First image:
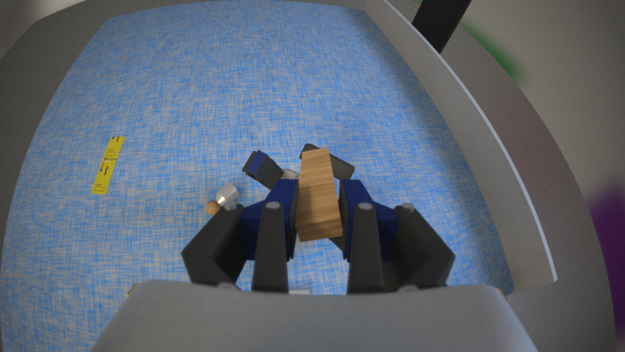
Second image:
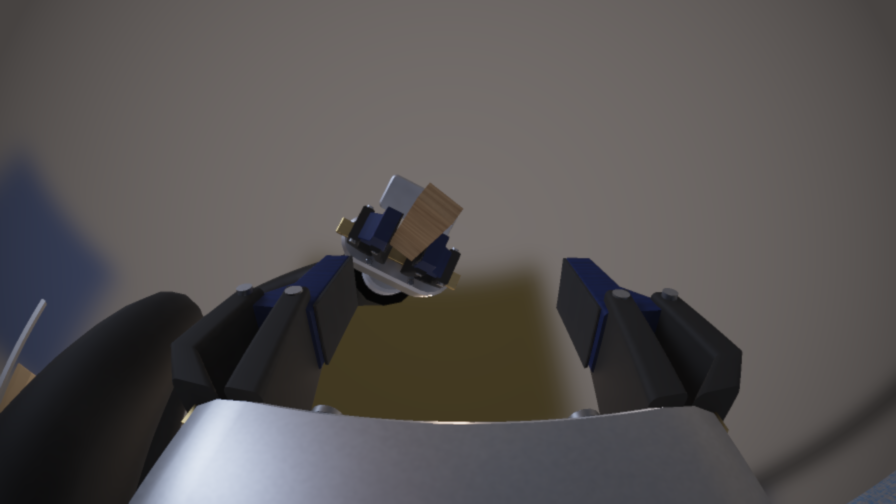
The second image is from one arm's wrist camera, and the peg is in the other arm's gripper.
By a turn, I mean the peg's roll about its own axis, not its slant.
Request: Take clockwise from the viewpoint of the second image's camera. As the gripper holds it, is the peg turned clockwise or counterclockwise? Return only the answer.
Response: Clockwise
